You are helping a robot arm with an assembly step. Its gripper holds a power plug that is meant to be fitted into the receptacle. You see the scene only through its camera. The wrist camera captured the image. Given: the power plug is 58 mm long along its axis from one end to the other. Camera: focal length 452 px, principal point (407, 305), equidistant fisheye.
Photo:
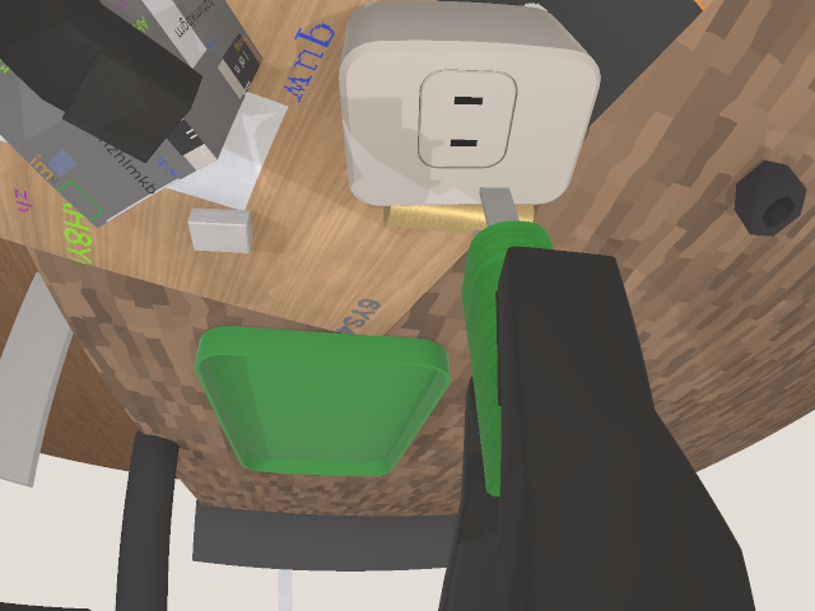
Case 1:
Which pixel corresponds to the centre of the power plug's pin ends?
(489, 211)
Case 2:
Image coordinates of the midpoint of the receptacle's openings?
(466, 122)
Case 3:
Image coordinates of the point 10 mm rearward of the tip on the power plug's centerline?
(497, 243)
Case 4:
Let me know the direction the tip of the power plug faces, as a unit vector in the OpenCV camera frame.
[-0.04, -0.80, 0.59]
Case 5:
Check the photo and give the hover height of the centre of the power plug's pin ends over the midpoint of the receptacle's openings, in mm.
25 mm
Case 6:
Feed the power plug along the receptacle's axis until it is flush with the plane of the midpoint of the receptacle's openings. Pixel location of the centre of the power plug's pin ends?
(472, 147)
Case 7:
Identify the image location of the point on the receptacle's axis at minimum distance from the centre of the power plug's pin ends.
(483, 184)
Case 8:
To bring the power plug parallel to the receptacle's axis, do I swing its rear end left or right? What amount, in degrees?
0°
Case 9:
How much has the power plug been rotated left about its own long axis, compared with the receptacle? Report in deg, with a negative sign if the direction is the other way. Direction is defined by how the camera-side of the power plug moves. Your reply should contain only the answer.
0
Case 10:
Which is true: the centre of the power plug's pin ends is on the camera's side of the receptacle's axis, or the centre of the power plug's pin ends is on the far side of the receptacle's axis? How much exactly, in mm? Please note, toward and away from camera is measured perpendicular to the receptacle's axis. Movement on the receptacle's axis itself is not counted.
Far side, 8 mm
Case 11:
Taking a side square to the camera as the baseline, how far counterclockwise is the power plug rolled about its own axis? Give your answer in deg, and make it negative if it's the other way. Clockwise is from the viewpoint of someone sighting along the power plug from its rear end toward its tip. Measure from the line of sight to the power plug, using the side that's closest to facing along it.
-19
